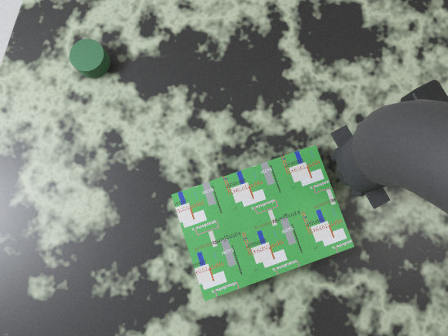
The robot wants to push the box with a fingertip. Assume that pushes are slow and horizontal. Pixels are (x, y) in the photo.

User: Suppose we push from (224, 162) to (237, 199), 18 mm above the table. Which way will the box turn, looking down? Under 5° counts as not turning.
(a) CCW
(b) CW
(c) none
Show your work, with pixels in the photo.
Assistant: In the photo, it goes mostly down.
The center of mass is at (261, 220).
The push's line passes left of the center of mass.
Pushing down, left of the center of mass, turns it counterclockwise.
Answer: a
